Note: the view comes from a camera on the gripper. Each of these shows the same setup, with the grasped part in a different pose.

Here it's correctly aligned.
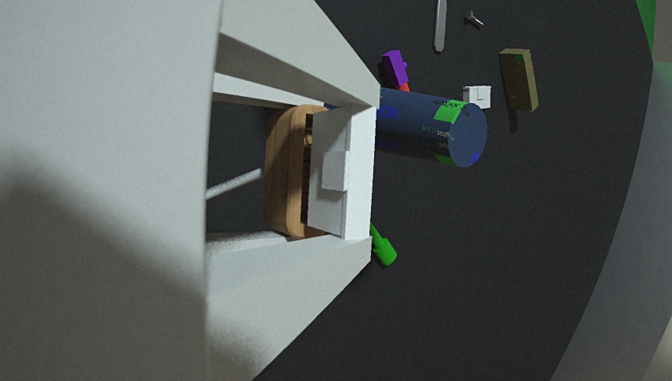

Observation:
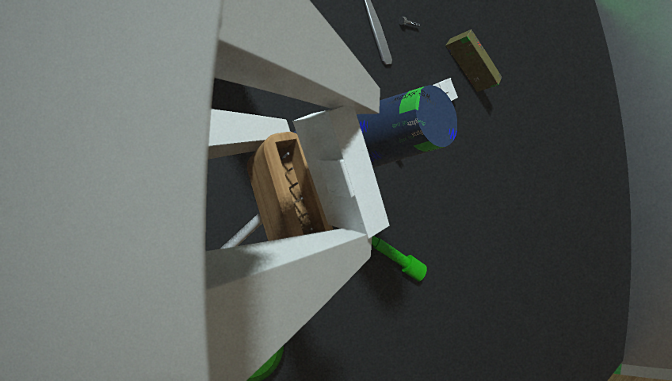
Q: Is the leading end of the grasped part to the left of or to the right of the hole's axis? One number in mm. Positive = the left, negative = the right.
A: -2
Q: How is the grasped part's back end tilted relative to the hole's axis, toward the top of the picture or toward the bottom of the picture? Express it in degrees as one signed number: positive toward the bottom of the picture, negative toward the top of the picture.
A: 18.1
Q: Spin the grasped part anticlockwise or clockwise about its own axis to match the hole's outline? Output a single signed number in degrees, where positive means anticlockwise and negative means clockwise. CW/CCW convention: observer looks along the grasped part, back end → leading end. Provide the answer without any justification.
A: -11.7
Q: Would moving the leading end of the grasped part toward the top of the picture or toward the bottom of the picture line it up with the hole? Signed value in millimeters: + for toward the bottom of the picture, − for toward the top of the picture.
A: 4
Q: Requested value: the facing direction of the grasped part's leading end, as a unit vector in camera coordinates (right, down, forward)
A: [-0.54, -0.07, 0.84]
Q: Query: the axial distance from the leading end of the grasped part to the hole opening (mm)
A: 12 mm

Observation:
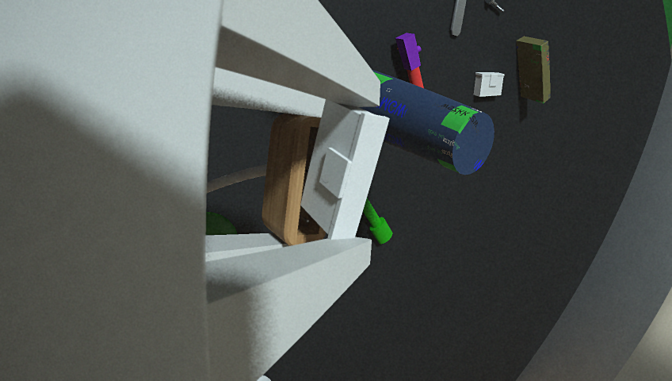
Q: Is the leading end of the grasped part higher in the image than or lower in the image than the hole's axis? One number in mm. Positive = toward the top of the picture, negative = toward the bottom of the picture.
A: 10
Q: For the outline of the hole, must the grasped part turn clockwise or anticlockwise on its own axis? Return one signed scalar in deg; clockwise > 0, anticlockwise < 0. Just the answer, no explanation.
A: -0.4
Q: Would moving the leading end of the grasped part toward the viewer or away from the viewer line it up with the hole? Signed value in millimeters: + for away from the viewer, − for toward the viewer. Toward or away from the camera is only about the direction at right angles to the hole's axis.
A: 3
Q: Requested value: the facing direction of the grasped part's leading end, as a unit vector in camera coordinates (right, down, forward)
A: [-0.48, -0.41, 0.77]
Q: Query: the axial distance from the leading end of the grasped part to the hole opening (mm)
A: 4 mm

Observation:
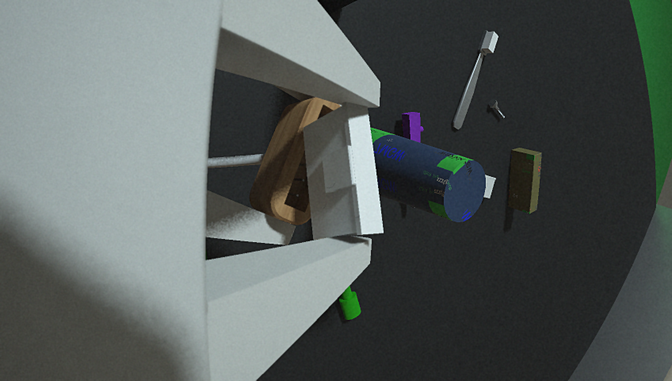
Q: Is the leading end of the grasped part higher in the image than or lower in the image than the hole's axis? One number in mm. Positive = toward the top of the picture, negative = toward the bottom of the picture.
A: -9
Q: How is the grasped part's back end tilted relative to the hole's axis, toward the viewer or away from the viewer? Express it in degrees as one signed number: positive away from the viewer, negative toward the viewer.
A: 6.8
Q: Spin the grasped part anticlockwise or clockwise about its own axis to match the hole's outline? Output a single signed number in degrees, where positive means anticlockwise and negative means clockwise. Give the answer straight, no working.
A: -20.4
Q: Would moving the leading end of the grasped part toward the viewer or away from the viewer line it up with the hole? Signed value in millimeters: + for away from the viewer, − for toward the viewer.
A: 3
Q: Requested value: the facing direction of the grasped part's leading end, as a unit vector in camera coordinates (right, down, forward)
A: [-0.63, 0.19, 0.75]
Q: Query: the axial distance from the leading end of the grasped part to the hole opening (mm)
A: 8 mm

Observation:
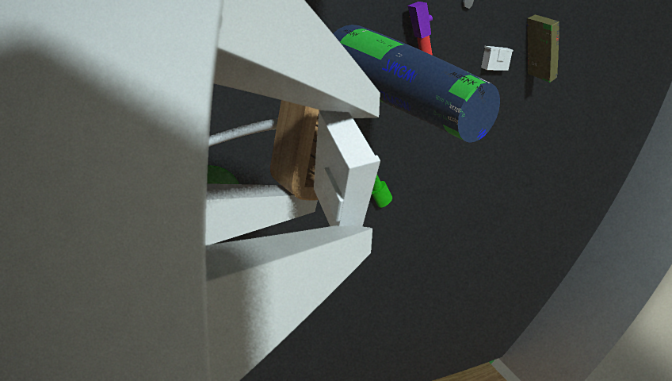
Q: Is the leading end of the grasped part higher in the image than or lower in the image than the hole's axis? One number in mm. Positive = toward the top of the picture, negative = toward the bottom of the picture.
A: -4
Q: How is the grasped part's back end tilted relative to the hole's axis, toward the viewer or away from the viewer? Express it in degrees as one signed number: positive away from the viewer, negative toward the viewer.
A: 12.1
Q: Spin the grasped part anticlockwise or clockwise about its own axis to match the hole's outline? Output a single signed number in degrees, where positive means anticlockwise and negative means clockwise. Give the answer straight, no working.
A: -22.8
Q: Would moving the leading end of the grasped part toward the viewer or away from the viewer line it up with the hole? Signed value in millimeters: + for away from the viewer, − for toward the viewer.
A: 5
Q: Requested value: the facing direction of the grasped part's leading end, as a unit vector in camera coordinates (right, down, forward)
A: [-0.37, -0.77, 0.52]
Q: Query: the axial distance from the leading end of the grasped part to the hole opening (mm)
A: 13 mm

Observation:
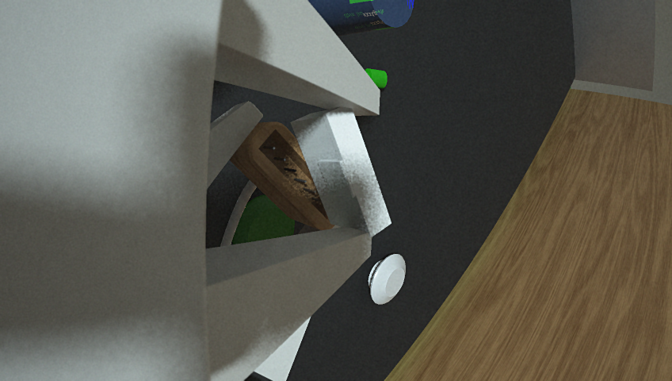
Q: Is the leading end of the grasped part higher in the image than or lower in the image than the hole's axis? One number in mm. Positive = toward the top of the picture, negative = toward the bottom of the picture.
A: 4
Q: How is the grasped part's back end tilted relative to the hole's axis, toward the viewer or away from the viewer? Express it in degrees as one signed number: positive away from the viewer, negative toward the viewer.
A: -4.1
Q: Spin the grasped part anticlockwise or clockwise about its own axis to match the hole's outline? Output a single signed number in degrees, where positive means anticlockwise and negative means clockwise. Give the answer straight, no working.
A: 23.3
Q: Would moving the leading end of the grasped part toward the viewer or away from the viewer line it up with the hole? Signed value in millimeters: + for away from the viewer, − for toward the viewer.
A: -2
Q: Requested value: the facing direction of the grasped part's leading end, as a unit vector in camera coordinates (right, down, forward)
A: [-0.54, -0.07, 0.84]
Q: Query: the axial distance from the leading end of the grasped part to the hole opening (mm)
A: 7 mm

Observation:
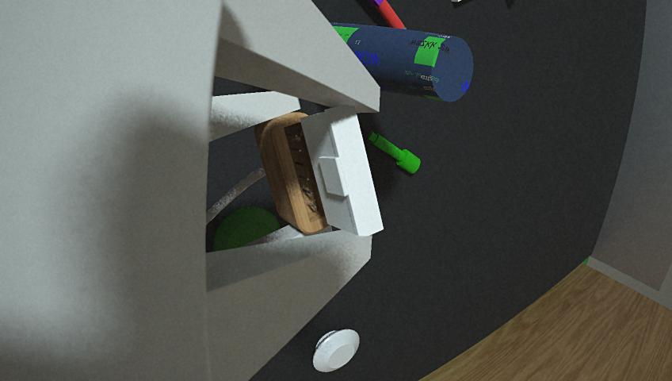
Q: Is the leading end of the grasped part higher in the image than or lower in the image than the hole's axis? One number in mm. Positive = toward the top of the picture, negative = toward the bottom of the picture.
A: 3
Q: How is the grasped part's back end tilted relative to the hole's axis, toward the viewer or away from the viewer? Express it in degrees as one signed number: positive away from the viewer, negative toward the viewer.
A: -5.8
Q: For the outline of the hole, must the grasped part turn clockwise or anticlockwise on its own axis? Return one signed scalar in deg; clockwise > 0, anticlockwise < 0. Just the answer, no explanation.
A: -2.7
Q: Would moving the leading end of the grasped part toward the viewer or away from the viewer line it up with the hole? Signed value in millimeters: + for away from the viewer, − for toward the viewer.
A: 1
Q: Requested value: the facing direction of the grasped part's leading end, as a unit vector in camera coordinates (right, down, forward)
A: [-0.43, -0.09, 0.90]
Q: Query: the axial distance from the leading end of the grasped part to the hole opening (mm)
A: 14 mm

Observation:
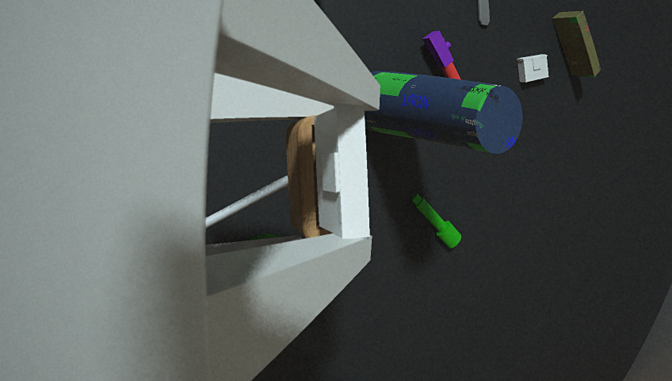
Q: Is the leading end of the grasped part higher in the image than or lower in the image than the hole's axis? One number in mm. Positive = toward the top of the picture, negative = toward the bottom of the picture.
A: 2
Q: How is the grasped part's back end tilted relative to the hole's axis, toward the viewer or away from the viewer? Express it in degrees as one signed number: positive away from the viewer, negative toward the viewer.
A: 0.3
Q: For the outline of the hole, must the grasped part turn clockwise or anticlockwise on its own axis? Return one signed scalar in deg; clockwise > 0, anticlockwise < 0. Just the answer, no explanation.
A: -0.4
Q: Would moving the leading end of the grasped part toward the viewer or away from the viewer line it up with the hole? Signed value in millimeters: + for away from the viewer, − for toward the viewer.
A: 2
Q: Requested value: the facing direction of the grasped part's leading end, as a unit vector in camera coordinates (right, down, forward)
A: [-0.34, -0.06, 0.94]
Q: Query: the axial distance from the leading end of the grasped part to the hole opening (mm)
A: 7 mm
